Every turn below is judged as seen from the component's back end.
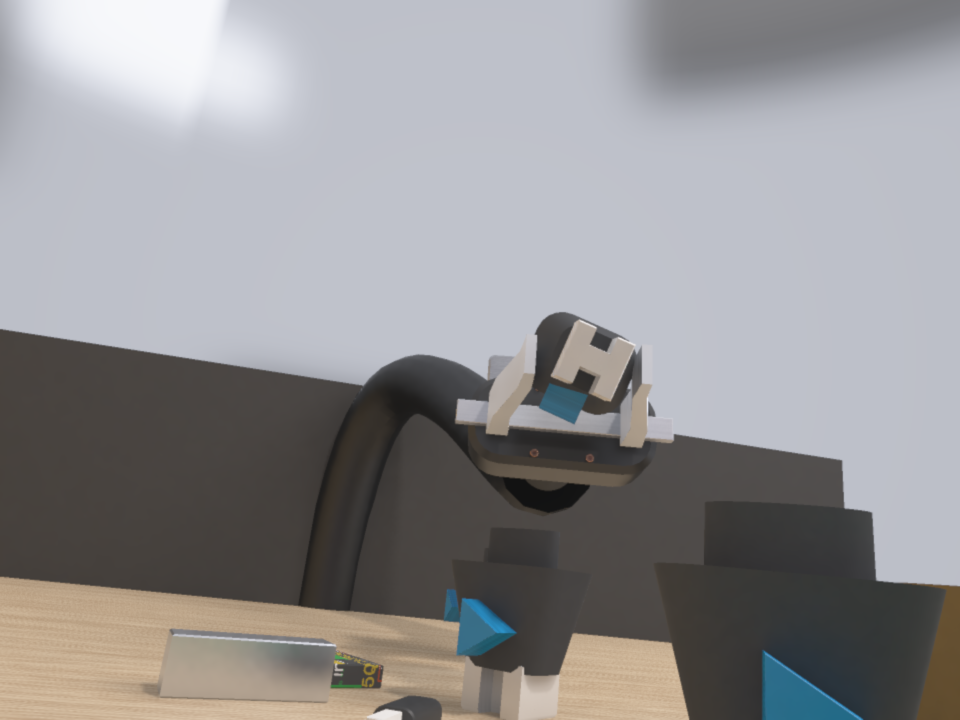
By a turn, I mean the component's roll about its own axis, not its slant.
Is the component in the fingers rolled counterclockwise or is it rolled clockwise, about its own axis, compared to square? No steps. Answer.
counterclockwise

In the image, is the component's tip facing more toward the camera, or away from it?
toward
